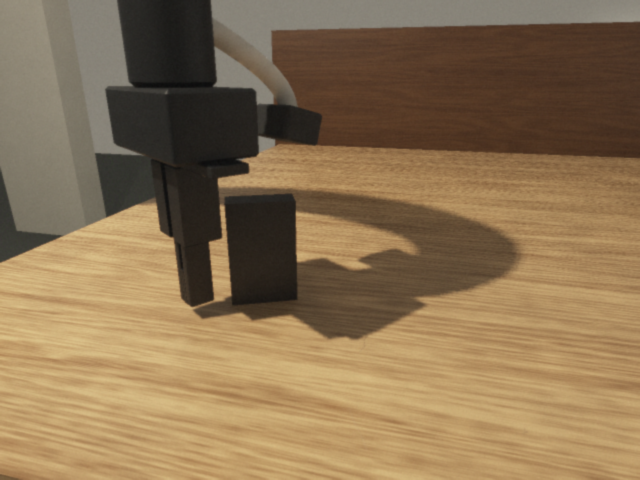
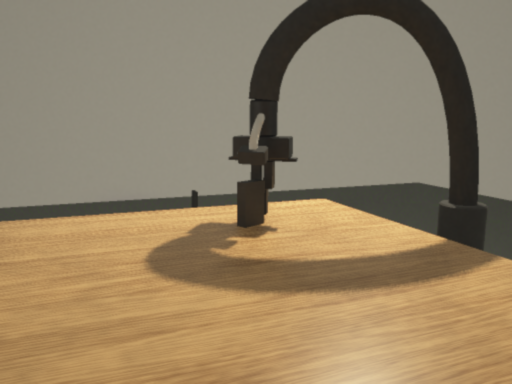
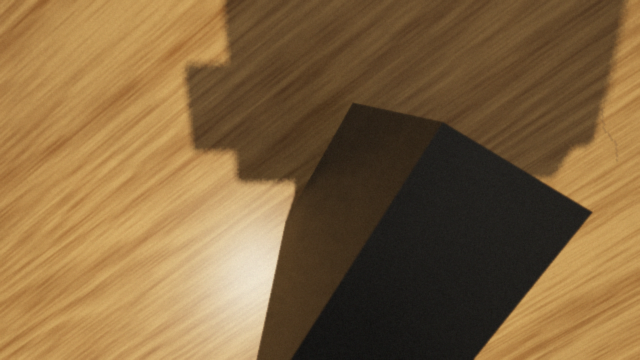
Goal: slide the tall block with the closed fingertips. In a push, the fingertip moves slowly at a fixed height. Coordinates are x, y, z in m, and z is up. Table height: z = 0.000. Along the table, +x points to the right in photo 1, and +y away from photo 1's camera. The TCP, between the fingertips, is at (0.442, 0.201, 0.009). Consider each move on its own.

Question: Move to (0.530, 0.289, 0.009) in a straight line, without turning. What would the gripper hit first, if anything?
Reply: The tall block

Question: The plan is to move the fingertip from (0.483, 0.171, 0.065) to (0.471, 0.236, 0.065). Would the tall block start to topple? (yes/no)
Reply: yes
